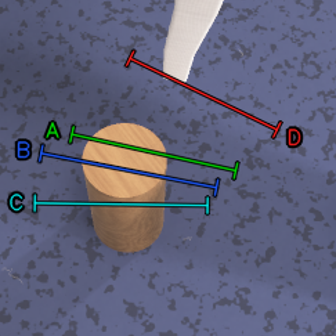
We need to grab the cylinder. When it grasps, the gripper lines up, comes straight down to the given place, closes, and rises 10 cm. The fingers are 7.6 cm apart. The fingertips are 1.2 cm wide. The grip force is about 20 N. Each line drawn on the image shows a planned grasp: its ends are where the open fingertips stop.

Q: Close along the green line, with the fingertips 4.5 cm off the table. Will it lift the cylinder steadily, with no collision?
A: No.
